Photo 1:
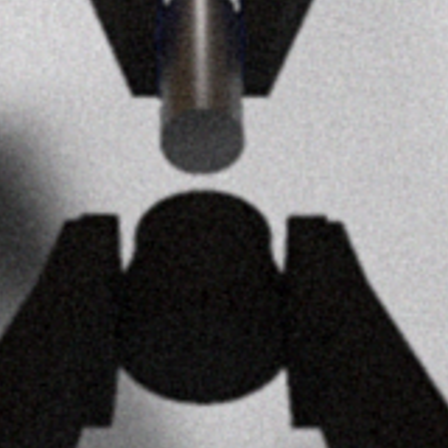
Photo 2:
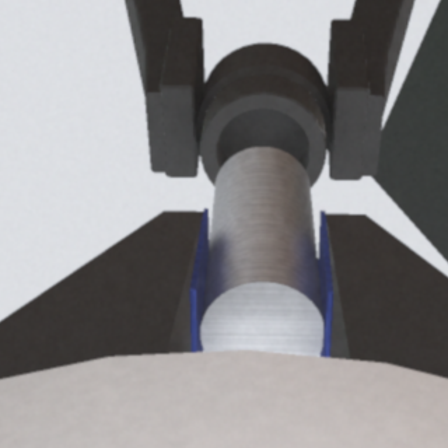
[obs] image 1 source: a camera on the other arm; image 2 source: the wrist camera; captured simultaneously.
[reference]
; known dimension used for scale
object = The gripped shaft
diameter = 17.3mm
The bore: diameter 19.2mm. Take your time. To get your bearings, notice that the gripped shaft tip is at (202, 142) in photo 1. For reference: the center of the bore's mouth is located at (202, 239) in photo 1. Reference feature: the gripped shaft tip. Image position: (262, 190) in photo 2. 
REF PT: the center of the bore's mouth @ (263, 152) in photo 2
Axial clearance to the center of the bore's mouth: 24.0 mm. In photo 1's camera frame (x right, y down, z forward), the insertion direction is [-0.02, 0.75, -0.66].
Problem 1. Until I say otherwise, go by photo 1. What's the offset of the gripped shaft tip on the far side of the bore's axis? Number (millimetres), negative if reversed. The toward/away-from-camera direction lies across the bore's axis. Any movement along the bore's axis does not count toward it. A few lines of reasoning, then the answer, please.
Photo 1: tip at (202, 142), bore at (202, 239)
Photo 2: tip at (262, 190), bore at (263, 152)
Let g be the gap along the axis, d the offset away from photo 1's camera, and s the offset to the right in photo 1
s ≈ -0.3 mm
In photo 1 it looks 19.3 mm out along the axis: 0.71 g - 0.71 d = 19.3
In photo 2 it looks 6.8 mm out along the axis: 0.41 g + 0.91 d + 0.02 s = 6.8
Solving: g = 23.9 mm, d = -3.3 mm
Answer: -3.3
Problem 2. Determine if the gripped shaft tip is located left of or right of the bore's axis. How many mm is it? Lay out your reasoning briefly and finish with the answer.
Tip at (202, 142), bore at (202, 239)
Gap along the axis ≈ 24.0 mm
Pushed straight in, it lands at (201, 226)
Its miss has a component of 1.4 px left
Scale that way ≈ 5.43 px/mm
Offset = 1.4 / 5.43 = 0.3 mm
Answer: 0.3 mm left
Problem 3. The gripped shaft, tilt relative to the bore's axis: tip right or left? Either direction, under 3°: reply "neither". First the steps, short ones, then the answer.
Tip at (202, 142)
30 mm back along its center line: (200, 55)
If it were straight, that would be at (203, 56)
The difference has a component of 2.4 px left
At about 4.51 px/mm, that's 2.4 / 4.51 = 0.5 mm
Its rear end leans asin(0.5 / 30) = 1° that way, so its tip points right
Answer: neither
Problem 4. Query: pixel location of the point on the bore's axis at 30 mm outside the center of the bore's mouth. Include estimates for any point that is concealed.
(203, 137)
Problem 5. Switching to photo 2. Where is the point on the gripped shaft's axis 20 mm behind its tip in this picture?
(262, 245)
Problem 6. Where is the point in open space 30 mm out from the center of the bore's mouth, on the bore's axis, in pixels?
(260, 222)
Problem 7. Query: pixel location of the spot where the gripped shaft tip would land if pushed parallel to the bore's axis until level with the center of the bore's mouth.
(264, 137)
